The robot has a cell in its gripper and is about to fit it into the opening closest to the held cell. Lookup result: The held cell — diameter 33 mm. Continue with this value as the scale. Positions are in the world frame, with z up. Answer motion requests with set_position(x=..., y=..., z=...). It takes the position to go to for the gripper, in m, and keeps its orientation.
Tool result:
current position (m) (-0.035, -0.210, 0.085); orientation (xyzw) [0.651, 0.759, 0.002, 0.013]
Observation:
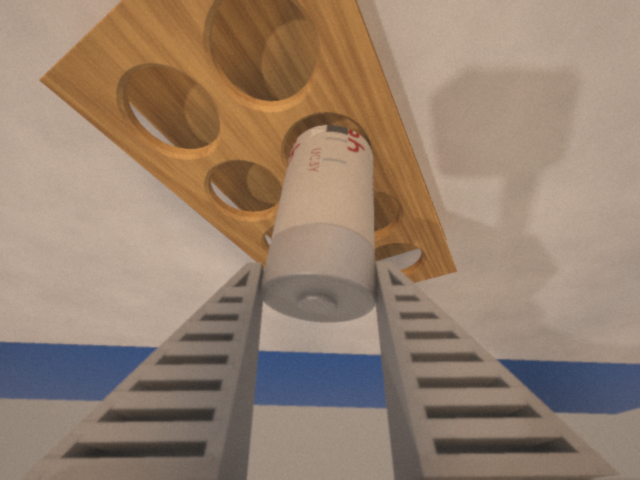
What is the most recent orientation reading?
[0.651, 0.759, 0.002, 0.013]

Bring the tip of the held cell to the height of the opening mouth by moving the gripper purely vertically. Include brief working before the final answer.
Now at (-0.035, -0.210, 0.085)
Move by (0.000, 0.000, -0.003)
x: -0.035 + 0.000 = -0.035
y: -0.210 + 0.000 = -0.210
z: 0.085 - 0.003 = 0.082
Answer: set_position(x=-0.035, y=-0.210, z=0.082)
